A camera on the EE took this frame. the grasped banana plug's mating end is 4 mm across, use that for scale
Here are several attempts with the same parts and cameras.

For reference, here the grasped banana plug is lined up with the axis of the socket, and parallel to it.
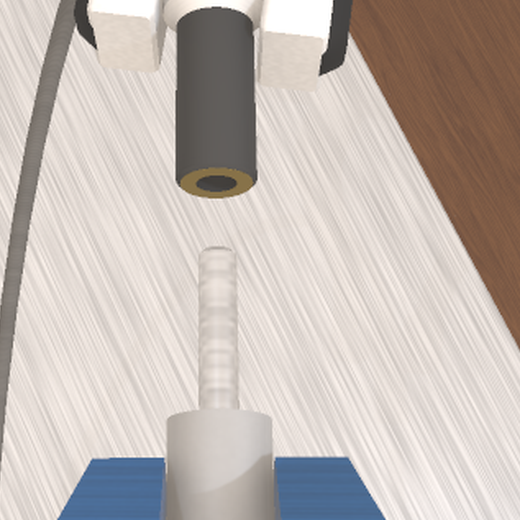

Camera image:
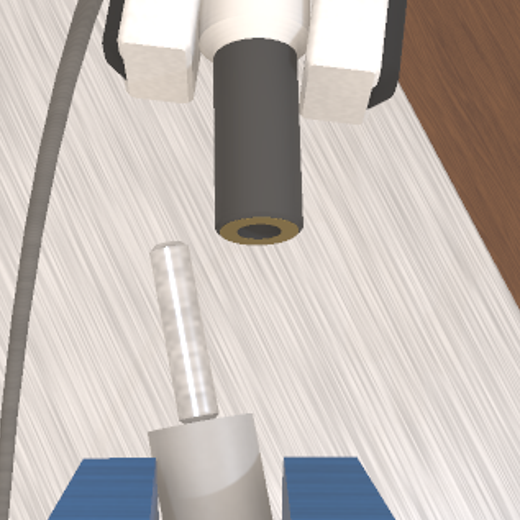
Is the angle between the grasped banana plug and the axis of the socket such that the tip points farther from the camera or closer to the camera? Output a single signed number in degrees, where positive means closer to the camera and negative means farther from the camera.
9
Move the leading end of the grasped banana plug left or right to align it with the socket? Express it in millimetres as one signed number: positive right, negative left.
9.0

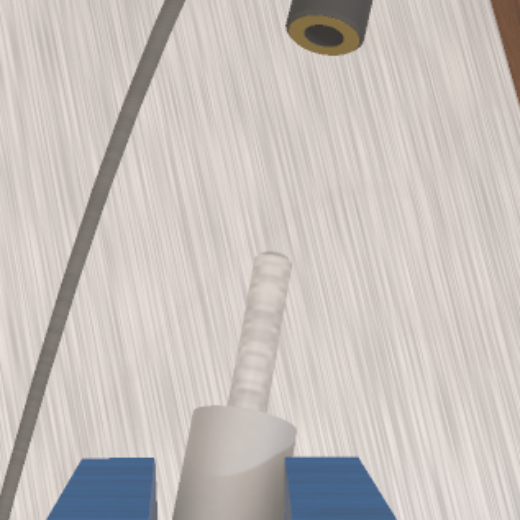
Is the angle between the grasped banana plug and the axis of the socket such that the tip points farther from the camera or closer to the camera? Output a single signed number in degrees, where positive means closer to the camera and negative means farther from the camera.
-2

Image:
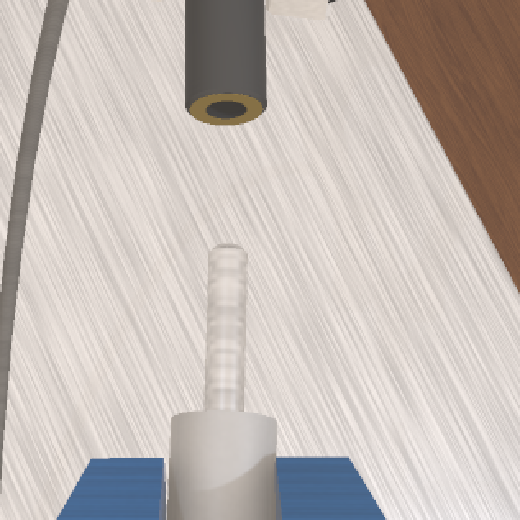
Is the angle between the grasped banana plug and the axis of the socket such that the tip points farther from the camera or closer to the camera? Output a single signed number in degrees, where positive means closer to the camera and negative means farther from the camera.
0
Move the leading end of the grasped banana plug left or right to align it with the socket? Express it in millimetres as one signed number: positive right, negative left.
0.0
